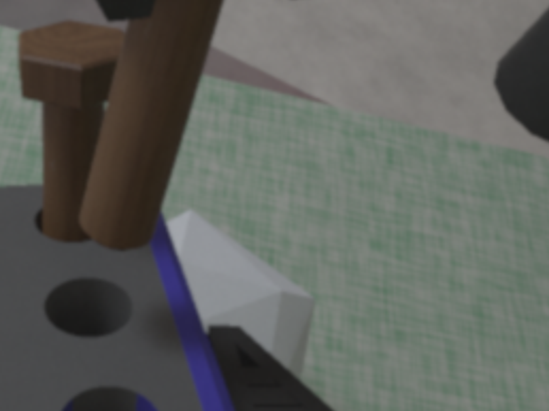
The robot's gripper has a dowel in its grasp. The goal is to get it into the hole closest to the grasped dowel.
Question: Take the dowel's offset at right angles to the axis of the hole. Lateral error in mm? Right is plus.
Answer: 3.3 mm
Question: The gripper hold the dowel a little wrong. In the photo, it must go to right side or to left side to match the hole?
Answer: Left side
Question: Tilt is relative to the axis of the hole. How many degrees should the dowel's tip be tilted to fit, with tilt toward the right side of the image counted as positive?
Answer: 11°
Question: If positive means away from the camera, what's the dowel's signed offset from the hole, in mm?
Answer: -3.5 mm
